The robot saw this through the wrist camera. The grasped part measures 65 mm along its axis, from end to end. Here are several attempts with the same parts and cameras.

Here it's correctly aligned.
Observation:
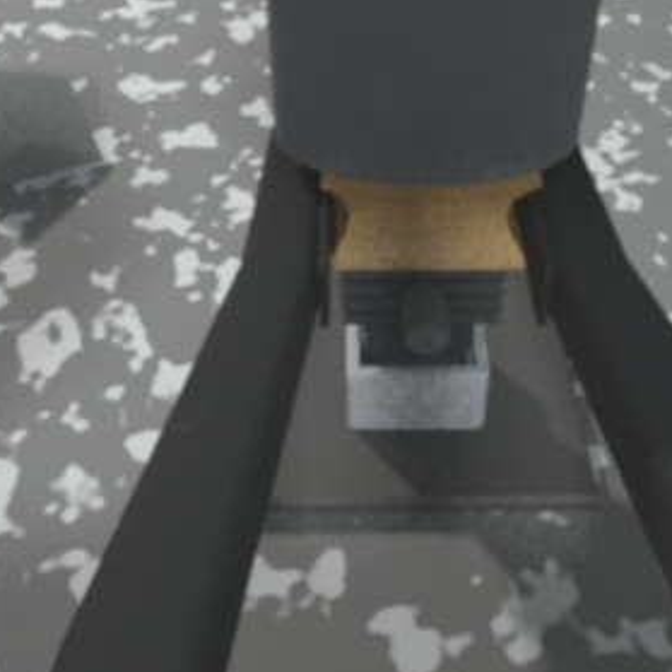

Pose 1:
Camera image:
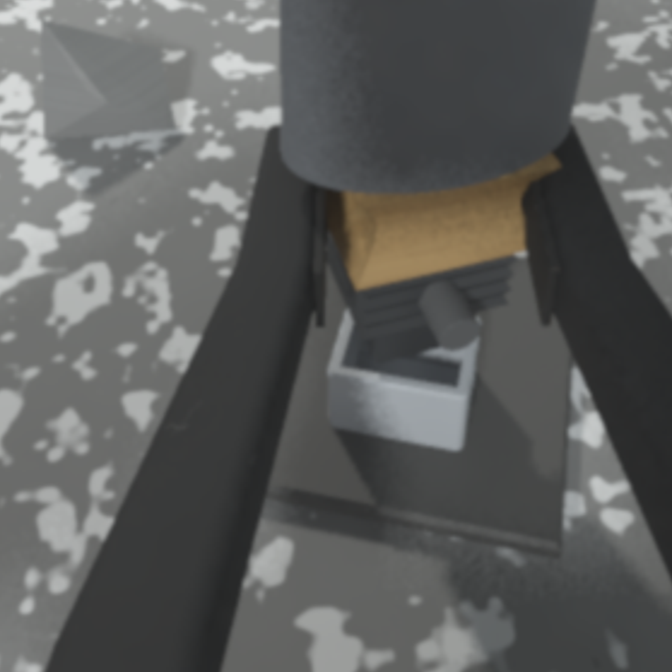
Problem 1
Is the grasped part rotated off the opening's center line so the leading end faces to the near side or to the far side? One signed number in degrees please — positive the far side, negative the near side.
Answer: 0

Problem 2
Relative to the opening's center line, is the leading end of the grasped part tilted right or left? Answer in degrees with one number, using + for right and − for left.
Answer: -2

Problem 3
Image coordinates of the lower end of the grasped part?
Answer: (408, 330)

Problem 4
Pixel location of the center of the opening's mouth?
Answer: (406, 343)

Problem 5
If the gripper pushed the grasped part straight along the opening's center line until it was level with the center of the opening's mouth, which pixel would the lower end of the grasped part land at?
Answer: (408, 332)
